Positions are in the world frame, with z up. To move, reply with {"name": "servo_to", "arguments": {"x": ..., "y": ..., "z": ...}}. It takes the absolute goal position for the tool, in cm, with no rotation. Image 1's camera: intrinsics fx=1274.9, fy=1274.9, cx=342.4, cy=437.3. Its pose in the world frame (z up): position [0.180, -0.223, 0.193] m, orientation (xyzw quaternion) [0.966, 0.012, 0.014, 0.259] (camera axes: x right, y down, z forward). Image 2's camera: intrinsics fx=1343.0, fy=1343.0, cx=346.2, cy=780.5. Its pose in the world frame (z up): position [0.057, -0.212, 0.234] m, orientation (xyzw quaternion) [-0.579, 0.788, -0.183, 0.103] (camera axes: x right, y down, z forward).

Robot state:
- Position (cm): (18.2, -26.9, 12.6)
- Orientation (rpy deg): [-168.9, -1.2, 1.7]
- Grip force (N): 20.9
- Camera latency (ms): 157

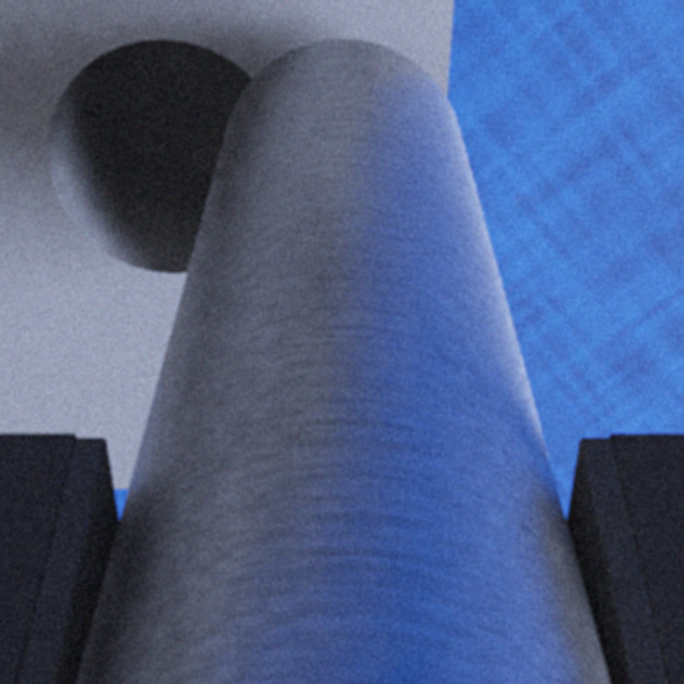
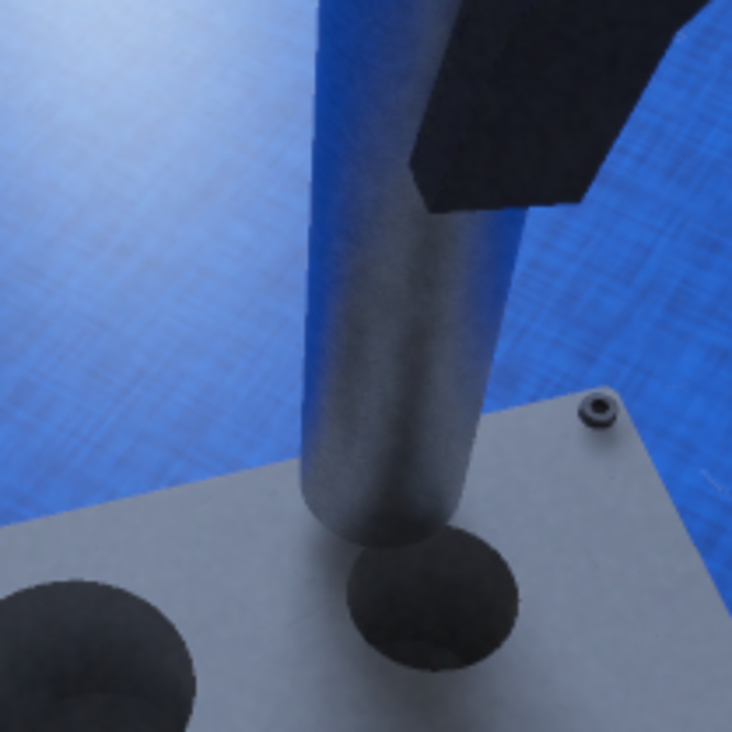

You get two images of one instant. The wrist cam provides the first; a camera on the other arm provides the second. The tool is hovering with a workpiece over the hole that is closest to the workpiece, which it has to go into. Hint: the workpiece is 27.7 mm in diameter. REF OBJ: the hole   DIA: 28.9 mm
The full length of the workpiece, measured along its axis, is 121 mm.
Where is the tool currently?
(18.2, -26.9, 12.6)
